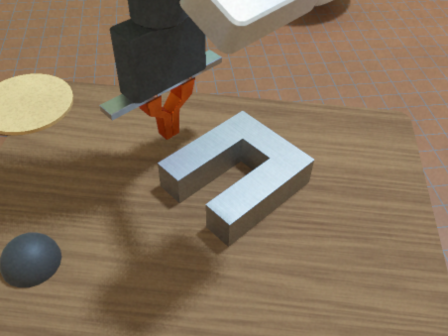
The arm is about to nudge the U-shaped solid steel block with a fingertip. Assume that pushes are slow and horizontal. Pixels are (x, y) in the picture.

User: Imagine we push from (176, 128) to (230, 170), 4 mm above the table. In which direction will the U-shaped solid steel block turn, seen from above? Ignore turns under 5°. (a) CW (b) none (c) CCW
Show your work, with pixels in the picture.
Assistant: In the picture, it goes mostly right.
The center of mass is at (240, 170). Projected to the push's height, it's at (239, 178).
The push's line passes through the center of mass.
Pushing right, through the center of mass, slides it with almost no turn.
Answer: b
